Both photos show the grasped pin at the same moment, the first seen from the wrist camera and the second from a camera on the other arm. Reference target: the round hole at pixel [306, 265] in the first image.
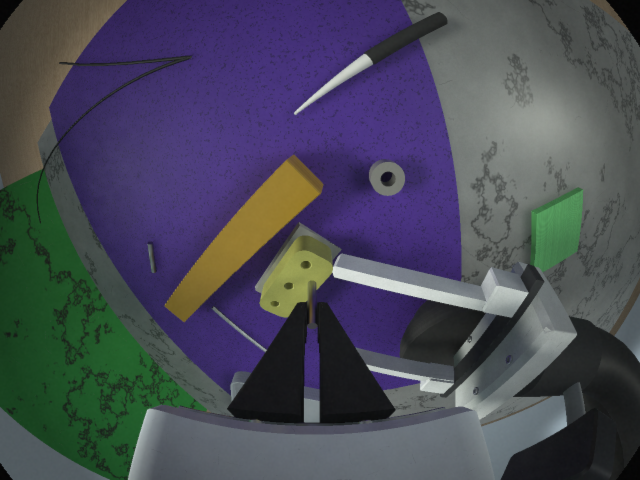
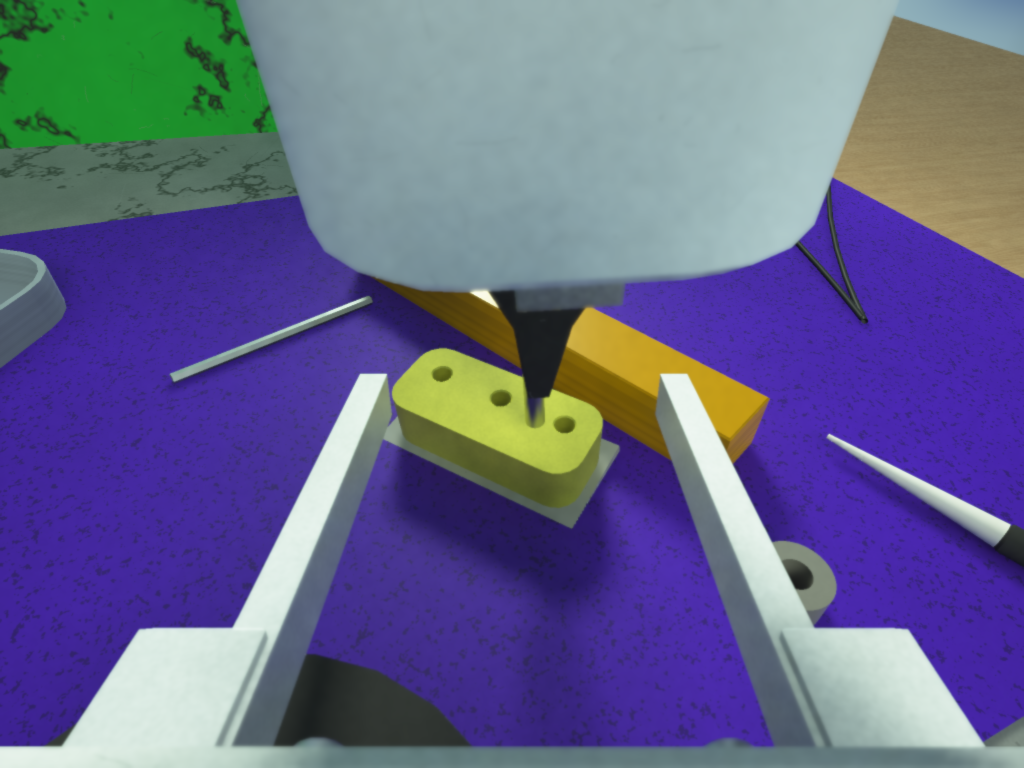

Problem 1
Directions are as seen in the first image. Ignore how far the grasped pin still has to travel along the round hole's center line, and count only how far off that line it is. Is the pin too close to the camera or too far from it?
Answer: Too far
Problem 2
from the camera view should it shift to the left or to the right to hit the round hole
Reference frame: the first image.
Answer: to the left
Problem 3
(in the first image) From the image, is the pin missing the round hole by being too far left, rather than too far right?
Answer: No
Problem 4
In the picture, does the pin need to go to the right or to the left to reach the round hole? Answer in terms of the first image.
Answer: It needs to go to the left.
